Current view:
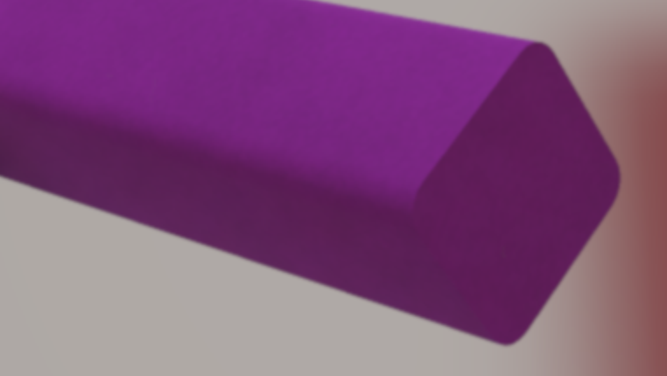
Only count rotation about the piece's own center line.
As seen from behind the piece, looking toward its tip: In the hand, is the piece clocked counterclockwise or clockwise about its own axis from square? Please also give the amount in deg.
Clockwise, 17°
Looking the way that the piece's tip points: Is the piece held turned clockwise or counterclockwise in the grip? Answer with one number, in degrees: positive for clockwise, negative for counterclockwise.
17
